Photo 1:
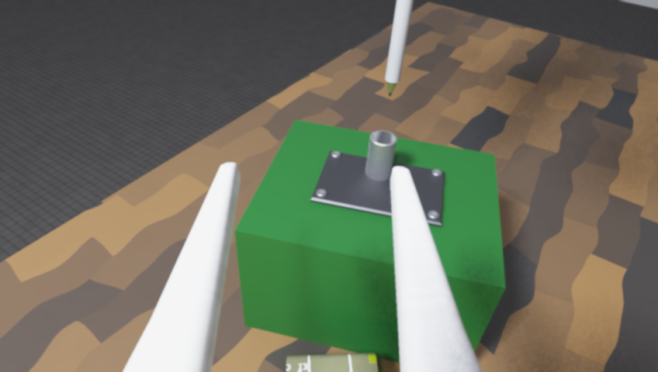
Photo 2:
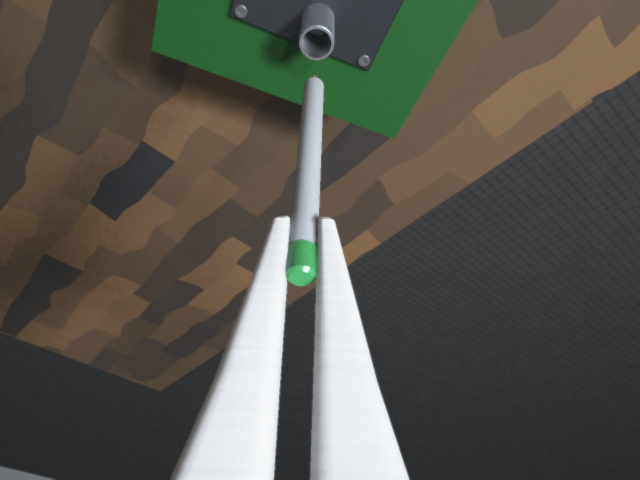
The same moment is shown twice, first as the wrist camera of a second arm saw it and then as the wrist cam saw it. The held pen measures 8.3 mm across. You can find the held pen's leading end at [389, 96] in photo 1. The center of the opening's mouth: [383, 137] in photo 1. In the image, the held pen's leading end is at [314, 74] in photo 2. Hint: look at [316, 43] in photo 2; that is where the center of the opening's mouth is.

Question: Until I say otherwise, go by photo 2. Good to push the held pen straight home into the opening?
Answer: Yes. It's lined up and straight, so push it straight in.
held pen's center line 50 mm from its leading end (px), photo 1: [403, 9]
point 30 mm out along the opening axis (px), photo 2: [314, 74]
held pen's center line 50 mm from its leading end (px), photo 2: [310, 140]
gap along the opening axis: 0.0283 m
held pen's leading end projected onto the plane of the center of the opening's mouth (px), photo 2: [316, 45]
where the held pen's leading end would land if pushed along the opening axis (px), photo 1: [383, 136]

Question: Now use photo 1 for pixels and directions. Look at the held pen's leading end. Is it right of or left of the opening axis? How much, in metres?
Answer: left, 0.0003 m
